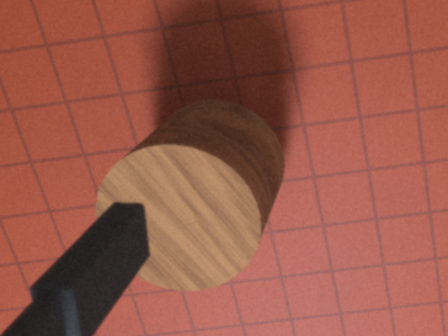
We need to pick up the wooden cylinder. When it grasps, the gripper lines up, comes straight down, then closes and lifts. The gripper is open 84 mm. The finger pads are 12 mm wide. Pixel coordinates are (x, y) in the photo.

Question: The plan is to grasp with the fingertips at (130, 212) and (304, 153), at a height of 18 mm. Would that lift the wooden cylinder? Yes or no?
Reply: Yes
